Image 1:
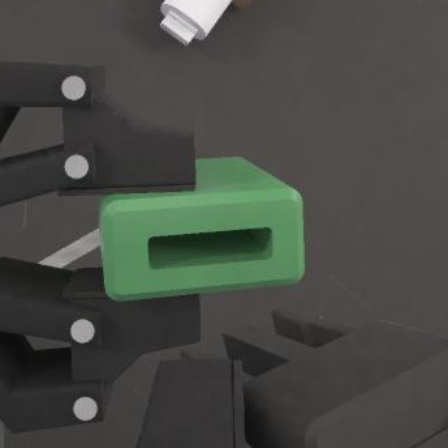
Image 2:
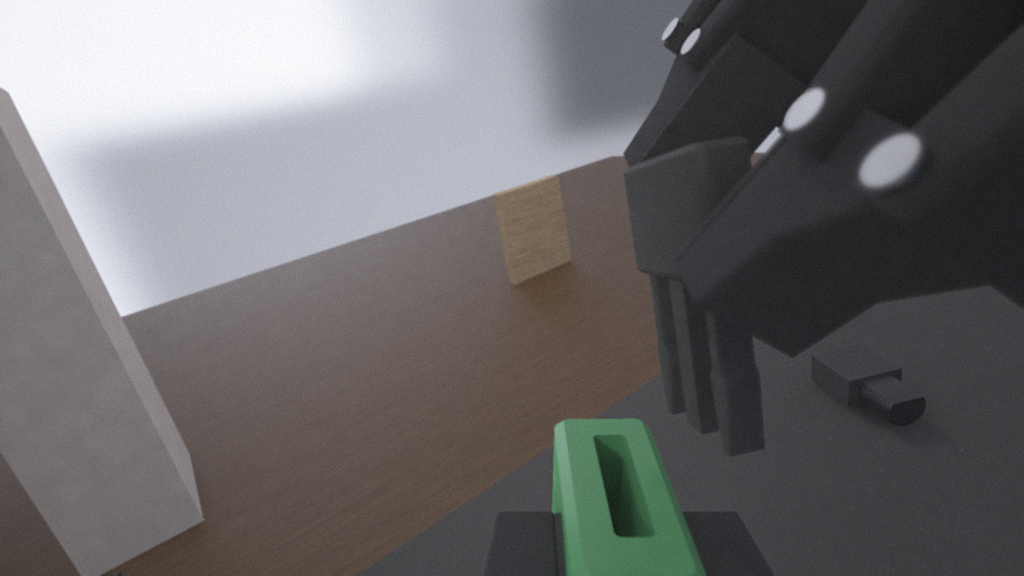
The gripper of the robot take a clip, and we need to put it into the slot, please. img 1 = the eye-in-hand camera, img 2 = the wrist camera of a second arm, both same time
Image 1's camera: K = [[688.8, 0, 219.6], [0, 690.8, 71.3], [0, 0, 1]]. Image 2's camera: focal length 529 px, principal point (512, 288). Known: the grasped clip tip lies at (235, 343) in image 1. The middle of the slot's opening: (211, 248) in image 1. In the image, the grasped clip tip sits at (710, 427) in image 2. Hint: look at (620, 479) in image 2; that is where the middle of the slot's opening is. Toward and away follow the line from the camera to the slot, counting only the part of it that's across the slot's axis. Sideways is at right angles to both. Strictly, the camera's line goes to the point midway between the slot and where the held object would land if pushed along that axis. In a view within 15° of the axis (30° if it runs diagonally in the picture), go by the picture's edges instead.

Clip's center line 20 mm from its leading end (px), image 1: (295, 368)
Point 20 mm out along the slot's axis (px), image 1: (234, 280)
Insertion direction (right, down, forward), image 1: [-0.20, -0.01, 0.98]
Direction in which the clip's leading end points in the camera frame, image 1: [-0.44, 0.15, 0.89]
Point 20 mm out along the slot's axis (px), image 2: (629, 378)
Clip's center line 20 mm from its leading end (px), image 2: (696, 310)
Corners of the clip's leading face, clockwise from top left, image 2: (666, 410), (695, 404), (766, 448), (730, 457)
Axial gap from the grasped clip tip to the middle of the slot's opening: 9 mm
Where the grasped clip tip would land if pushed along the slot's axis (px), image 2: (703, 470)
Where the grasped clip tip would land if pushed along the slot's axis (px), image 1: (225, 324)
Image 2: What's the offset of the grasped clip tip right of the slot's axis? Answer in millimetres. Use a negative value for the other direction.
13
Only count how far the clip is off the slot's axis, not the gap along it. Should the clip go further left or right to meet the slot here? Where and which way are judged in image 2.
left
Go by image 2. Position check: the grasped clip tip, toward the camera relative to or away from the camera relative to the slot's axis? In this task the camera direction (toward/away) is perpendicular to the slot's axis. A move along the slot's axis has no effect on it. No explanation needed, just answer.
Away
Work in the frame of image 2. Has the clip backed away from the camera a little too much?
Yes
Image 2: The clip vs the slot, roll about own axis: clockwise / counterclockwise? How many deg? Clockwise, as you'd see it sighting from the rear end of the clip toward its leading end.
10 deg counterclockwise
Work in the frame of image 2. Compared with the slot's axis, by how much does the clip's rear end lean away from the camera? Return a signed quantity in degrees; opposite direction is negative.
12
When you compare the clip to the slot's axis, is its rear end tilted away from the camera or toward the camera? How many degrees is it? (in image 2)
12 deg away
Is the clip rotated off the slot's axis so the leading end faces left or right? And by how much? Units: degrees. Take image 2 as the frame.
14 deg right
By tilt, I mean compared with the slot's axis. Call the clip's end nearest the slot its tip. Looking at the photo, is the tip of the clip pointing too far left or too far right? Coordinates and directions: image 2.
It's pointing too far right.
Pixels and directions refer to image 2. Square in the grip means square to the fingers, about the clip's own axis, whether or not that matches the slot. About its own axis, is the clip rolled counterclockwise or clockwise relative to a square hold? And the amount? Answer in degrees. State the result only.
14 deg counterclockwise
